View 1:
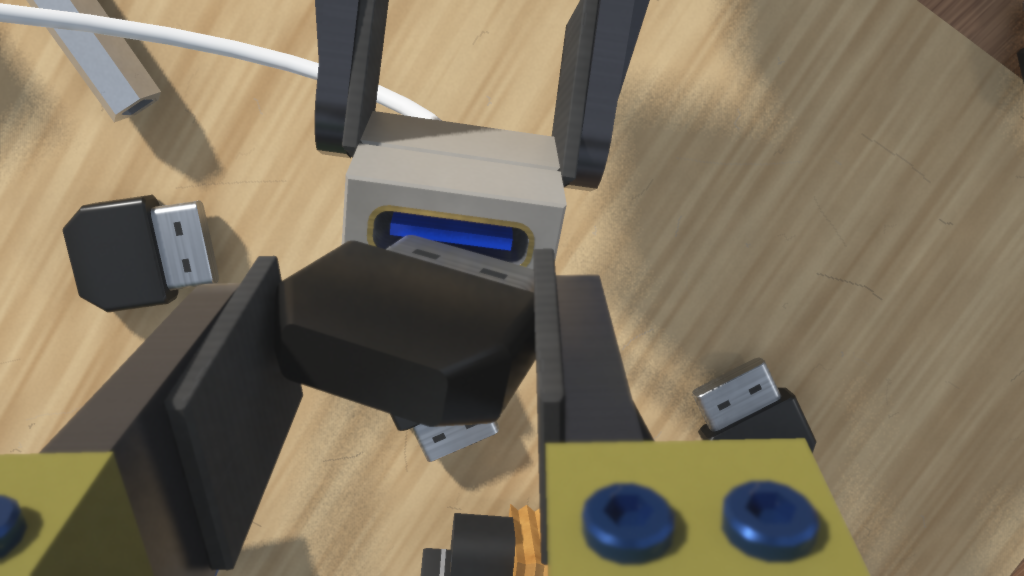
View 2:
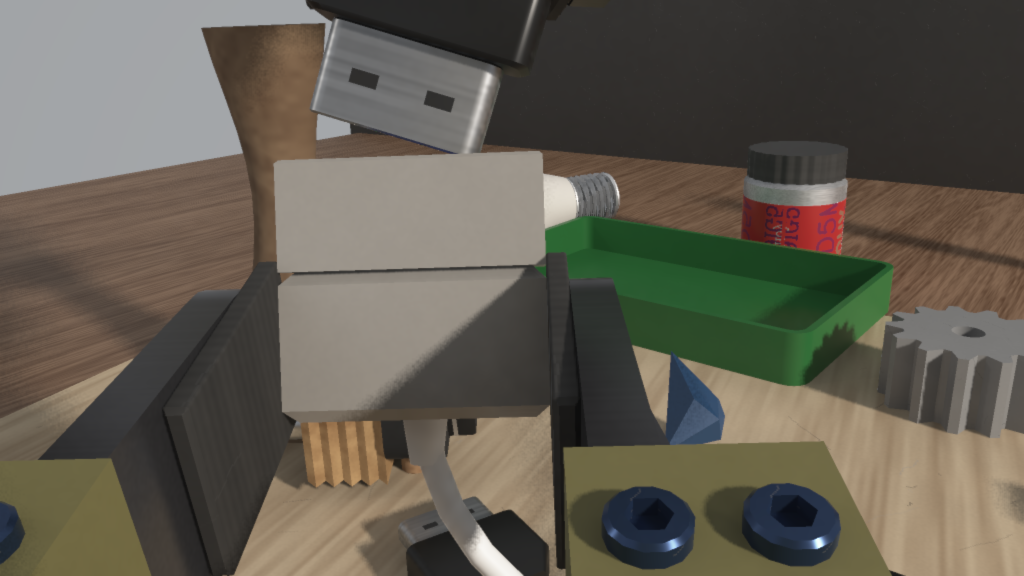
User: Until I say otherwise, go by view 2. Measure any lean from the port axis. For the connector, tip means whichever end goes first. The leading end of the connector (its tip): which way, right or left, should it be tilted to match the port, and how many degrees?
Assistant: Right, 17°
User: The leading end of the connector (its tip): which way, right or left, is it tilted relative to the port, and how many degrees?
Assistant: Left, 17°
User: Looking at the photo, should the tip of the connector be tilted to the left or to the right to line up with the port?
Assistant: To the right.
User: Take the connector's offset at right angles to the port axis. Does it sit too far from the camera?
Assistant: Yes.
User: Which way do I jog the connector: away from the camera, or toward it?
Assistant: toward
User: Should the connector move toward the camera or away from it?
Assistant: toward
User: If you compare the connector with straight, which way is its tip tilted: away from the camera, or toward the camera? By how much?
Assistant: Away from the camera, 9 degrees
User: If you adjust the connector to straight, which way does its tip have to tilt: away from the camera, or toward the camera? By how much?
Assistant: Toward the camera, 9 degrees
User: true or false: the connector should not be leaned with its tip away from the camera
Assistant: true
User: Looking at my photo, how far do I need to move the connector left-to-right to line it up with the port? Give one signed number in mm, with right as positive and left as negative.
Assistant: +3 mm
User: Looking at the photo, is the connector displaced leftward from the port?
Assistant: Yes
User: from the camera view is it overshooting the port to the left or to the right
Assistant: to the left
